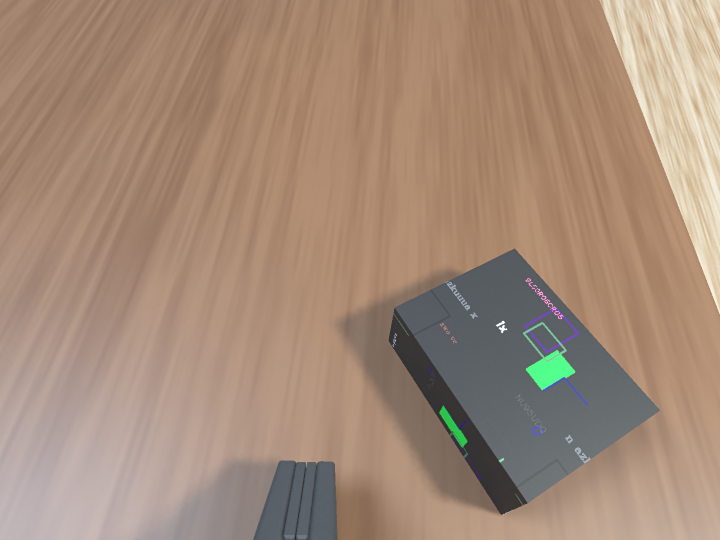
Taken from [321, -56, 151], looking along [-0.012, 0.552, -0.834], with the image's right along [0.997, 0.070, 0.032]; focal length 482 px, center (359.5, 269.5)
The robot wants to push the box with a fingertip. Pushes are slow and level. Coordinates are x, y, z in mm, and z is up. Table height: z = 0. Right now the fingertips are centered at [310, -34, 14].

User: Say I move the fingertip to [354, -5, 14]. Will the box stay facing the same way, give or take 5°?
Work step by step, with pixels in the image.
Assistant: The push goes from [306, 486] to [470, 391].
In the image, it goes mostly right.
The center of mass is at [508, 371]. Projected to the push's height, it's at [511, 368].
The push's line passes through the center of mass.
Pushing right, through the center of mass, slides it with almost no turn.
Answer: Yes
